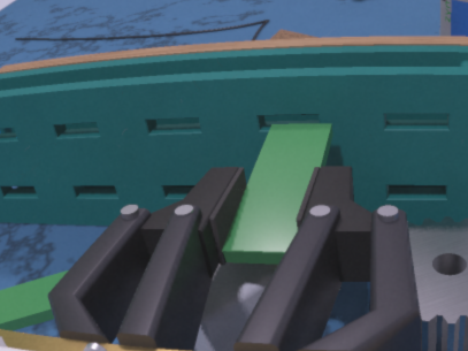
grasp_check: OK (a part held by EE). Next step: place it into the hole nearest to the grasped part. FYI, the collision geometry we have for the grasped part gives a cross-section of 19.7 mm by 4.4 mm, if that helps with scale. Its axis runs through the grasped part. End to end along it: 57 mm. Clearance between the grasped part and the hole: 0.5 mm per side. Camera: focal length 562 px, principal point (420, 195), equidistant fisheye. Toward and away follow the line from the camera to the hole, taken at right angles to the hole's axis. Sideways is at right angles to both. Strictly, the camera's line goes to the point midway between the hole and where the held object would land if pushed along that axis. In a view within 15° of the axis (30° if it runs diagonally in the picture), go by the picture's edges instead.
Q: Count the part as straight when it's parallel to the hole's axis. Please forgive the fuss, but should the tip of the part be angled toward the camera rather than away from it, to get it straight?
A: No

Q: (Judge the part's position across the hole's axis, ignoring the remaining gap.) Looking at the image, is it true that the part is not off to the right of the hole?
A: No

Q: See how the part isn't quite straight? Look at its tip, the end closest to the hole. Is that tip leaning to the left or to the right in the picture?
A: Left

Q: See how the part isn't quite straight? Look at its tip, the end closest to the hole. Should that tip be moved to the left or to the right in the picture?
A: Right
